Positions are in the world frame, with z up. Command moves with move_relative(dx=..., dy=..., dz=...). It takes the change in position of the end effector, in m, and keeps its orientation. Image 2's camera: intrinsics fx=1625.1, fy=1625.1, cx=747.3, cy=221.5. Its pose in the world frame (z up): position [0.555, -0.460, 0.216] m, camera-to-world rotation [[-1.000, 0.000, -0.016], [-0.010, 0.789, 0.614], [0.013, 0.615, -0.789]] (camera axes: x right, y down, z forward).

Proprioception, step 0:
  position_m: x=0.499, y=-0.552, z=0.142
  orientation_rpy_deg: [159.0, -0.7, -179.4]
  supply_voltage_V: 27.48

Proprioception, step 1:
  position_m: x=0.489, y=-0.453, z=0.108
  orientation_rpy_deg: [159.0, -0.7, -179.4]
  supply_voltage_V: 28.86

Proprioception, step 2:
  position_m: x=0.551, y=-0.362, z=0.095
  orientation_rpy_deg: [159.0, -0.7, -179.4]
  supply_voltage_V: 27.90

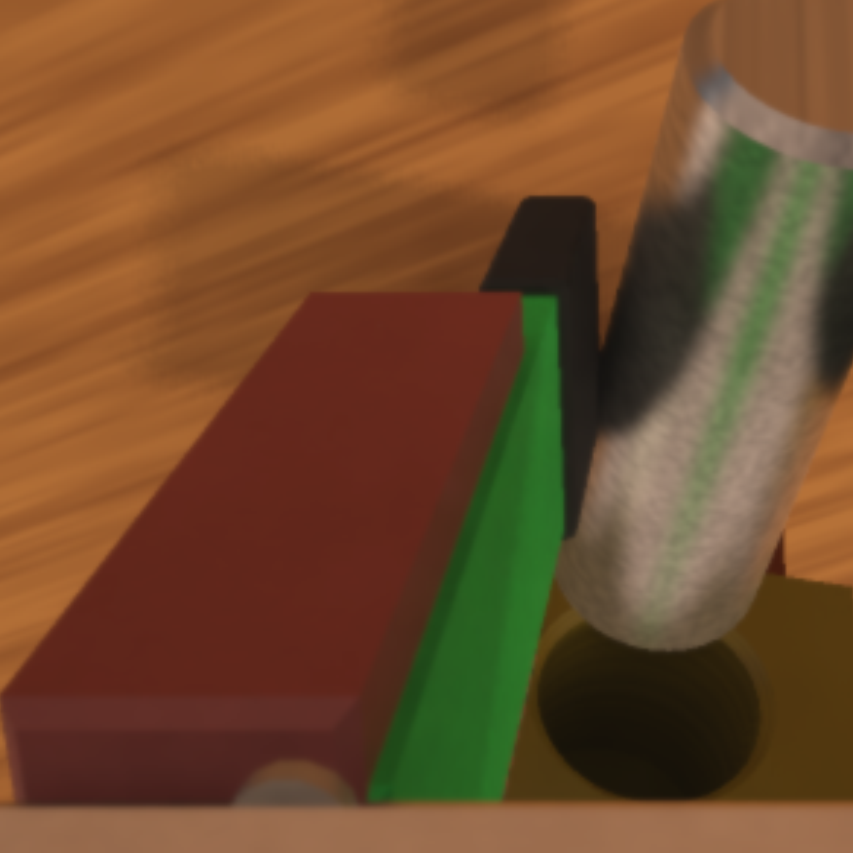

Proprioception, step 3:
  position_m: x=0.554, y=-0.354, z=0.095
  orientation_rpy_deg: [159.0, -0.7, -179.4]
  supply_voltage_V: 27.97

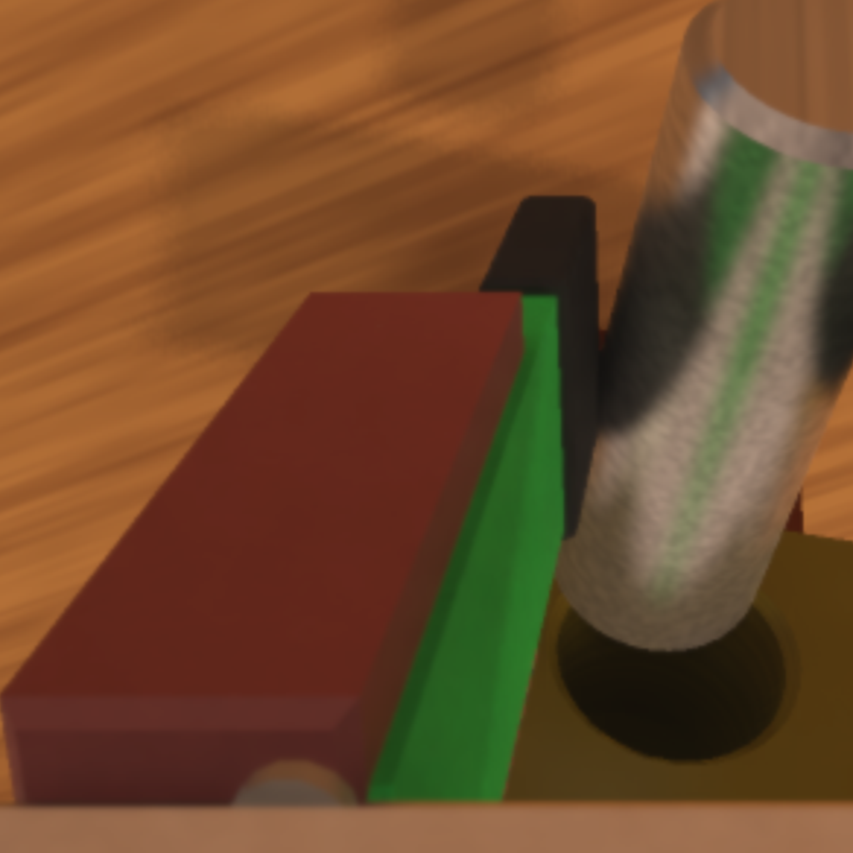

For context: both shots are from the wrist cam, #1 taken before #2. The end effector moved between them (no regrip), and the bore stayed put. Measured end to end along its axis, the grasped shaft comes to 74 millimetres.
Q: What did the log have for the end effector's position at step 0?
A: x=0.499, y=-0.552, z=0.142
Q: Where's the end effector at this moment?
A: x=0.554, y=-0.354, z=0.095
